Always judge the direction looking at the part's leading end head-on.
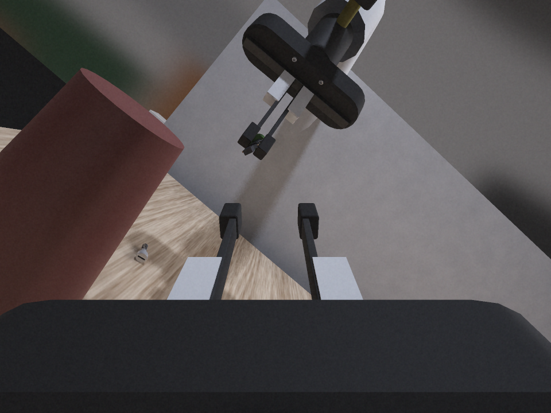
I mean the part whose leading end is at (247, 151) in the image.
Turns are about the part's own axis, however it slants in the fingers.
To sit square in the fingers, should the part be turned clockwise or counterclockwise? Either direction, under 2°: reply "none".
counterclockwise
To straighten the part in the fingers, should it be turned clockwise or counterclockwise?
counterclockwise
